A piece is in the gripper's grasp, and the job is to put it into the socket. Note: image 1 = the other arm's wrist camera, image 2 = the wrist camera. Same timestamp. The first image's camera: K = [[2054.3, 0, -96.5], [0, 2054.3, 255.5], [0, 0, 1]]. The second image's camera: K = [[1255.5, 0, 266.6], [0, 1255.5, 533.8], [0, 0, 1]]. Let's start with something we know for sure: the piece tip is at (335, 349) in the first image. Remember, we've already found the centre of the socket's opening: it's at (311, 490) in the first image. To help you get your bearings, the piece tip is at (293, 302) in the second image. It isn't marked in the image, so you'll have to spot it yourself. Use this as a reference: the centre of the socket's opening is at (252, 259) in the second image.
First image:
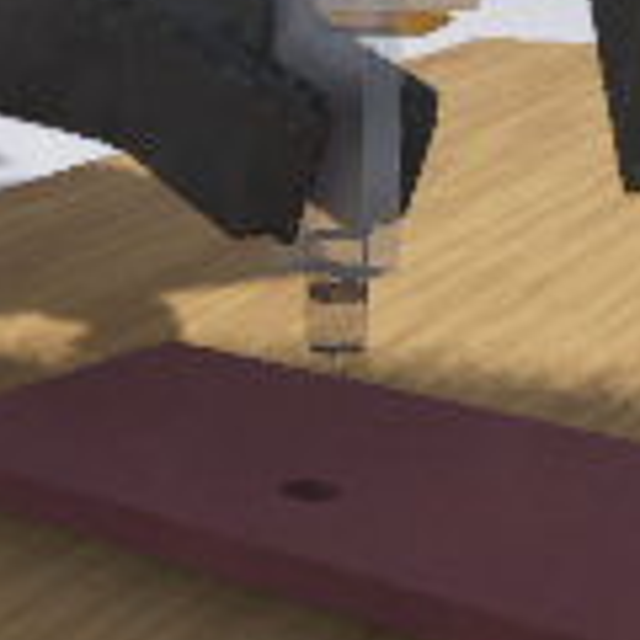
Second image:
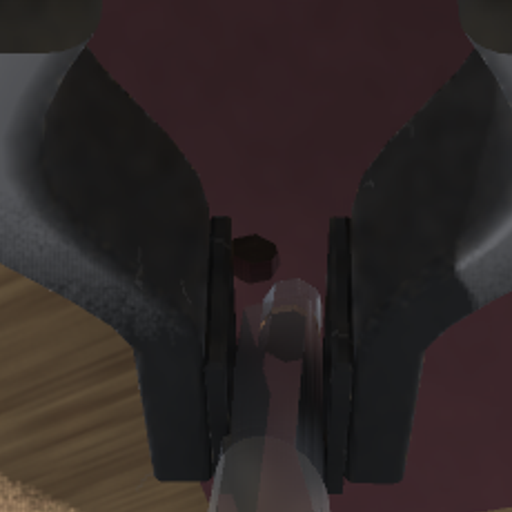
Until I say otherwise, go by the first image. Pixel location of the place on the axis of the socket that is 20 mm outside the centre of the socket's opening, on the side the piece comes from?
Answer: (321, 260)

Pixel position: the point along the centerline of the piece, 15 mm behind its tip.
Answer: (337, 176)

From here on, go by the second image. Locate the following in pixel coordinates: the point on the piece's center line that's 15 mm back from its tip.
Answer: (282, 401)

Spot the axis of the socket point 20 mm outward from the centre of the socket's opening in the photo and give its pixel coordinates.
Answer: (237, 384)

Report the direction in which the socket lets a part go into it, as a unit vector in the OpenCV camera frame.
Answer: [0.06, -0.68, 0.73]

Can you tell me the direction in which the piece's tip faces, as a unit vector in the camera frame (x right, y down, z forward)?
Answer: [0.07, -0.66, 0.75]

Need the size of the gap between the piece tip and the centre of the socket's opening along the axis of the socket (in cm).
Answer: 1.12

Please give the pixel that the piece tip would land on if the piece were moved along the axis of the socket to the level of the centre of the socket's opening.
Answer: (298, 236)

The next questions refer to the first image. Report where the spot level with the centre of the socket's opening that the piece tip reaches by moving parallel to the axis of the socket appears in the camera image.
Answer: (330, 473)

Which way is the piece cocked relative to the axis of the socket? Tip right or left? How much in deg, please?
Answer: 2° right

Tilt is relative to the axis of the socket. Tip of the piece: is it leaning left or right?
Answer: Right.

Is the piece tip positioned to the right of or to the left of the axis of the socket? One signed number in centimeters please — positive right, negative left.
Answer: +0.15

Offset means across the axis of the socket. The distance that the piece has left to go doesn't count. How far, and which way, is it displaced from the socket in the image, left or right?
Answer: 1.5 mm right

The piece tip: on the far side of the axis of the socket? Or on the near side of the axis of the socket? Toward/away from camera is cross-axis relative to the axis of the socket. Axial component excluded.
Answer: Far side

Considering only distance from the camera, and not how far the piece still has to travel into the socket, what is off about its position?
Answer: It is too far from the camera

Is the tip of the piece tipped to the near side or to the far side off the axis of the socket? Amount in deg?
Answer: 1° to the near side

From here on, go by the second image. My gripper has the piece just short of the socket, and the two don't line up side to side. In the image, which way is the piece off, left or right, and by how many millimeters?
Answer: Right, 4.1 mm

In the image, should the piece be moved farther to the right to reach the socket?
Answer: No
